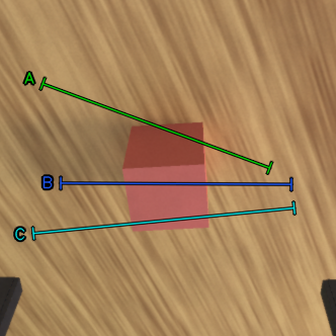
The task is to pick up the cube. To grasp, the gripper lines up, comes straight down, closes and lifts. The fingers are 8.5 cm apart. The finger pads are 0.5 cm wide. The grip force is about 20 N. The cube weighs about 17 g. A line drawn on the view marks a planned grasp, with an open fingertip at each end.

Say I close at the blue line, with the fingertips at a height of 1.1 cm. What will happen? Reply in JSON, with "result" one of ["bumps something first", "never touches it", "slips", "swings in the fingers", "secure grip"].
{"result": "secure grip"}
